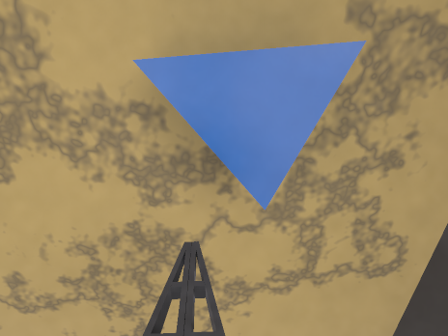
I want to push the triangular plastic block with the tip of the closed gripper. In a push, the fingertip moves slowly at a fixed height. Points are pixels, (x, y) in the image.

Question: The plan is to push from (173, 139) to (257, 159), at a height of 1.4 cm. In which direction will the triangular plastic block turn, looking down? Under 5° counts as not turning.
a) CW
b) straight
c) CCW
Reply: c

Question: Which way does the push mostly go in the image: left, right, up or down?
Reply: right
